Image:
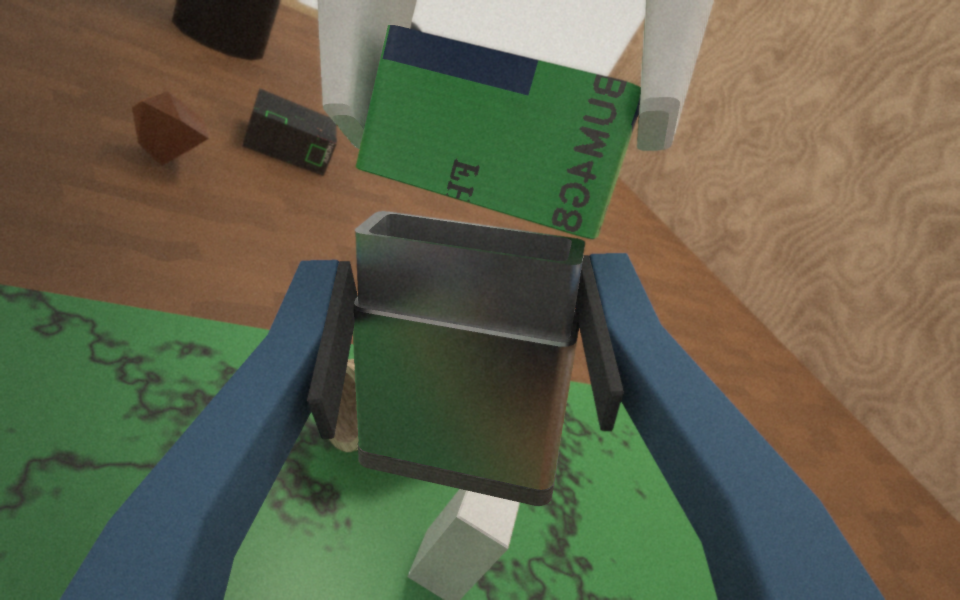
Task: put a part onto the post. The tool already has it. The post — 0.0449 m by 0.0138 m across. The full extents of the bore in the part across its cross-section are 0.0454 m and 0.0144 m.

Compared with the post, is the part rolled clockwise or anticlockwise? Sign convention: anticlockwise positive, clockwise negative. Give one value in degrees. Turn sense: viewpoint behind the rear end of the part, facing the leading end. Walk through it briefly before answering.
Across its leading end, its midline runs from (368, 170) to (596, 239)
Matched to the post, that would run from (363, 169) to (596, 238)
So it's rolled about 5° clockwise
Answer: -5

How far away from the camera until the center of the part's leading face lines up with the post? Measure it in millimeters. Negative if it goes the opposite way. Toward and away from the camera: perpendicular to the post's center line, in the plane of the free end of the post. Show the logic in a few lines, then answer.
Leading end at (477, 203), post at (470, 235)
Gap along the axis ≈ 5.6 mm
Pushed straight on, it lands at (475, 229)
Its miss has a component of 6.8 px further from the camera
Scale that way ≈ 1.82 px/mm
Offset = 6.8 / 1.82 = 3.7 mm
Answer: -3.7

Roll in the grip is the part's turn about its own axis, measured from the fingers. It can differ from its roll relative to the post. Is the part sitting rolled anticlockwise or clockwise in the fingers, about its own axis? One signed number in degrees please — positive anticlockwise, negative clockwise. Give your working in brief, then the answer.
Across its leading end, its midline runs from (368, 170) to (596, 239)
Square in the fingers, that would run from (367, 170) to (596, 239)
So it's rolled about 1° clockwise
Answer: -1

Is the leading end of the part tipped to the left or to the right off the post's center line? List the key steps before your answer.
Leading end at (477, 203)
20 mm back along its center line: (505, 102)
If it were straight, that would be at (483, 98)
The difference has a component of 22.7 px to the right
At about 5.3 px/mm, that's 22.7 / 5.3 = 4.3 mm
Its rear end leans asin(4.3 / 20) = 12° that way, so its leading end points to the left
Answer: left

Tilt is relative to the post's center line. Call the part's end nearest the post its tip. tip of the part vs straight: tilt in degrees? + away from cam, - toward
-16°

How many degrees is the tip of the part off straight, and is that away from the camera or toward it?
16°, toward the camera

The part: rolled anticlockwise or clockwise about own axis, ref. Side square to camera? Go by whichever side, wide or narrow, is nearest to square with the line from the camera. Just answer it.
clockwise

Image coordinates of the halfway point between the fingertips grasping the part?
(494, 132)

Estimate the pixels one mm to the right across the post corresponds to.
5.0

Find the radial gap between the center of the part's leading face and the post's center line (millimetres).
3.9 mm
